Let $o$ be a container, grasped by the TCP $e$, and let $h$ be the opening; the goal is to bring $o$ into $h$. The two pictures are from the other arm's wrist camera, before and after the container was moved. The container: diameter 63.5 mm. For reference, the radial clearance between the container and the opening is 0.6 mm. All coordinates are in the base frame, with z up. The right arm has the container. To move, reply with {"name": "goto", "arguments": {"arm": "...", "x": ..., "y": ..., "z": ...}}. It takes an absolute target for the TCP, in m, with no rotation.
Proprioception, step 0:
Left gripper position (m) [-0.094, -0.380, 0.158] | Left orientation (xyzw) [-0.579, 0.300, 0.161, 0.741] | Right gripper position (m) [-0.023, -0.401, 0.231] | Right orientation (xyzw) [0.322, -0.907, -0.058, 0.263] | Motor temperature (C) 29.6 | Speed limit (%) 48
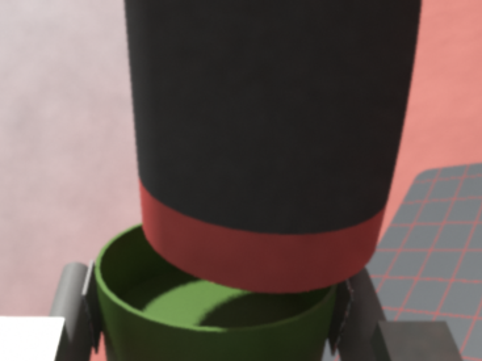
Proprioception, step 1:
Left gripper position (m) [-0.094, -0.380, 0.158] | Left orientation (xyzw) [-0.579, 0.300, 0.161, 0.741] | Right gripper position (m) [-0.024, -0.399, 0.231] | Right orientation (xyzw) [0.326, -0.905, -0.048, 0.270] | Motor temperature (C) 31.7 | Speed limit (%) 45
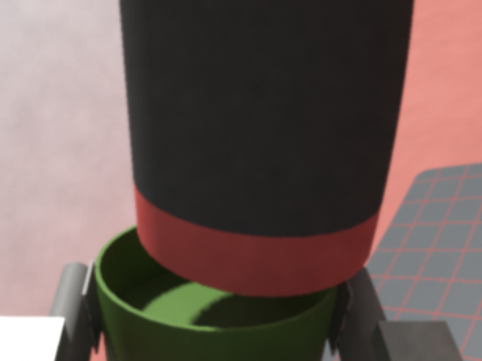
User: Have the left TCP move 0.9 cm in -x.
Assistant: {"name": "goto", "arguments": {"arm": "left", "x": -0.103, "y": -0.380, "z": 0.158}}

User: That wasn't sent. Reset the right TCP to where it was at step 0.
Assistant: {"name": "goto", "arguments": {"arm": "right", "x": -0.023, "y": -0.401, "z": 0.231}}

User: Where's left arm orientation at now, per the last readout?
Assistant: [-0.579, 0.300, 0.161, 0.741]
